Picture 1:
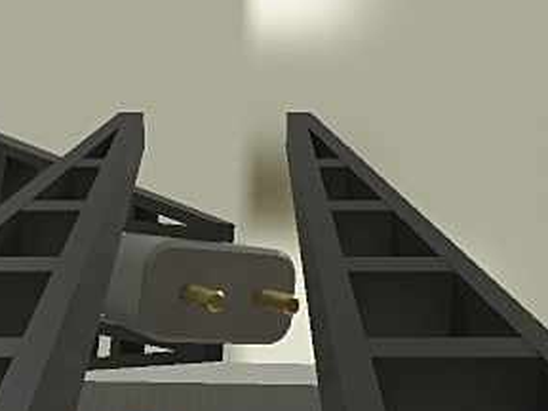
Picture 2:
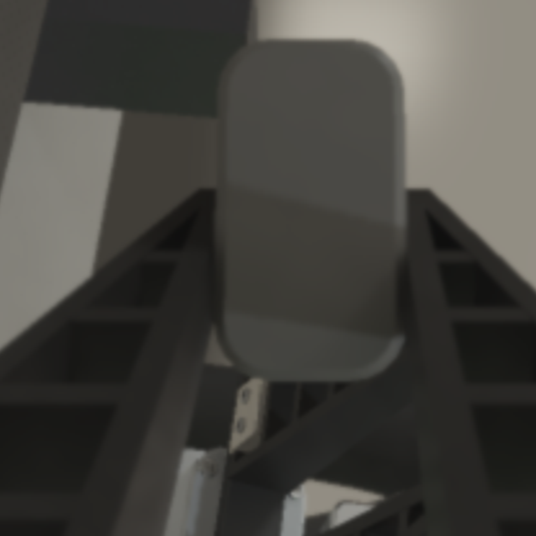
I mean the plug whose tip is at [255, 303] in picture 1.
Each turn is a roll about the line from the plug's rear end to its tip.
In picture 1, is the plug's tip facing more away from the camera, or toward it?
toward
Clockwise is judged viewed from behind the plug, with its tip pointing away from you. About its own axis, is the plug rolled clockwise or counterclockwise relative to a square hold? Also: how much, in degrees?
0.0°
